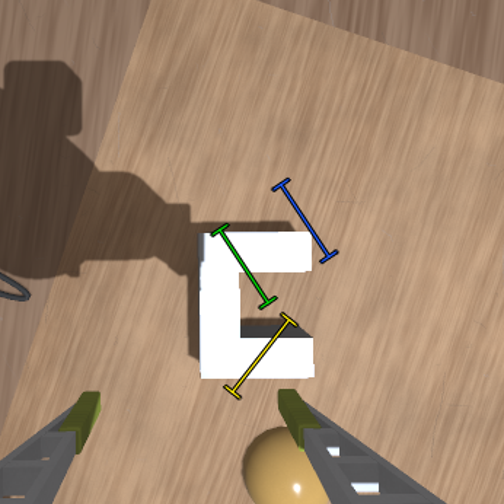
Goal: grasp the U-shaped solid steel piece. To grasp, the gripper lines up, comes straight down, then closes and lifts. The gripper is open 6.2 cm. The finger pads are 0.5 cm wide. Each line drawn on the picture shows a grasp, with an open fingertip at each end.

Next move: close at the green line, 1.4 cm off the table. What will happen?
It swings in the fingers, since they grip too far from its center of mass.
